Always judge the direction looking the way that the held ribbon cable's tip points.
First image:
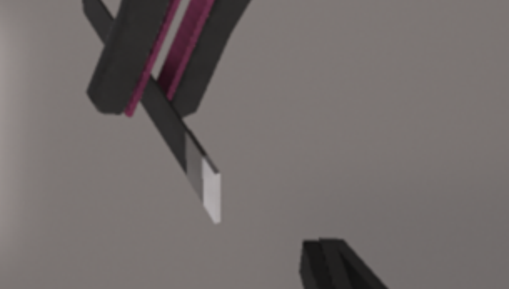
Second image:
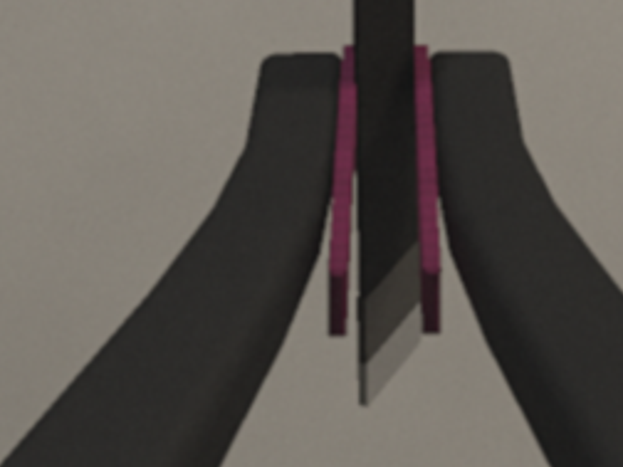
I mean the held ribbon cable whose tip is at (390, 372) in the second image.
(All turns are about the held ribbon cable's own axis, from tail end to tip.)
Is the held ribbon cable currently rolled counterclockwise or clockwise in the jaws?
Clockwise
